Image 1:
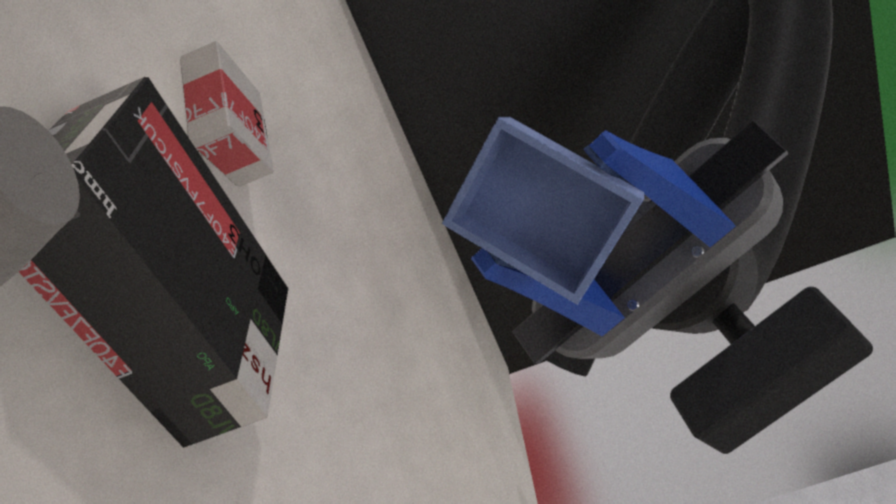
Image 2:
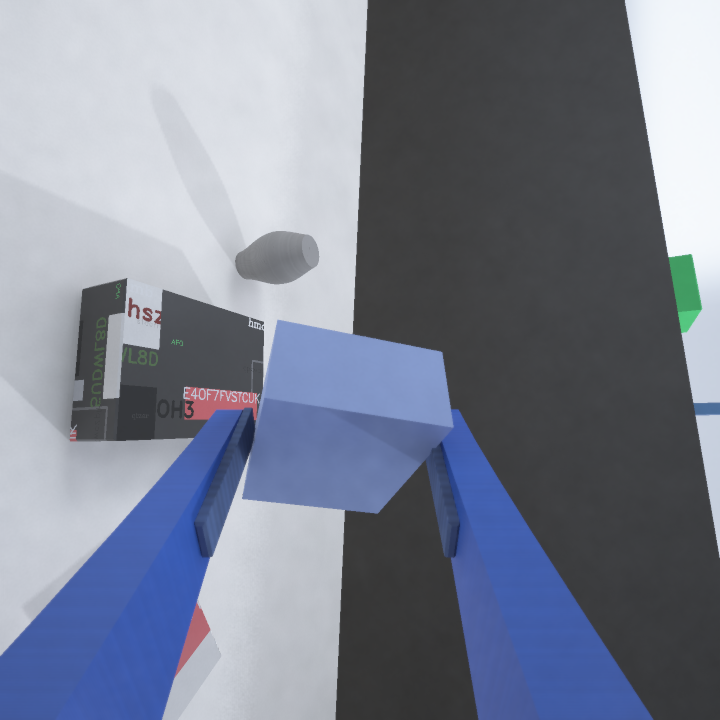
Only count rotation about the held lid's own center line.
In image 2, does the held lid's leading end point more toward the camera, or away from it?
away

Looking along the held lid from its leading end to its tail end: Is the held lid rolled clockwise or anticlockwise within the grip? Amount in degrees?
anticlockwise, 16°
